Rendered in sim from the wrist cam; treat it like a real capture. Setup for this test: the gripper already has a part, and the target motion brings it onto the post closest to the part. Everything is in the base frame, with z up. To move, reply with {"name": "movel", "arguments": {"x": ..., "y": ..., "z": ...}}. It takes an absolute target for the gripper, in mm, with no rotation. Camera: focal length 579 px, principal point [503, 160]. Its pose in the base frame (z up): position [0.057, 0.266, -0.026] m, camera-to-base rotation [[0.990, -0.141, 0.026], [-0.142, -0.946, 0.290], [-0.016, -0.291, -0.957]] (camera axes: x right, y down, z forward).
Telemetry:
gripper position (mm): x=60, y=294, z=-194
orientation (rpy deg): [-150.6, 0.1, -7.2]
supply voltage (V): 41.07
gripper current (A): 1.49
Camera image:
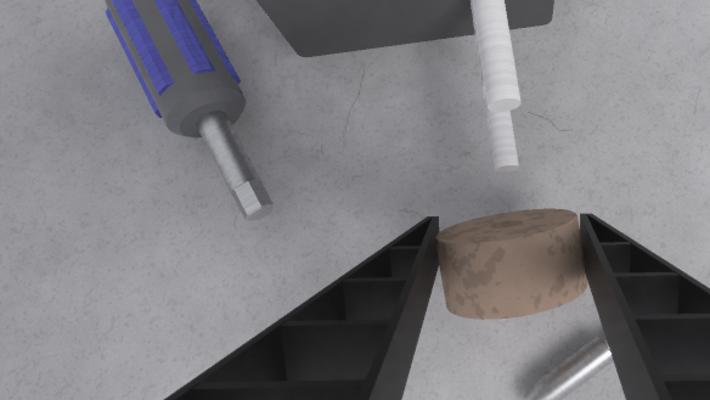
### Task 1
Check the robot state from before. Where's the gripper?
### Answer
x=60, y=294, z=-194
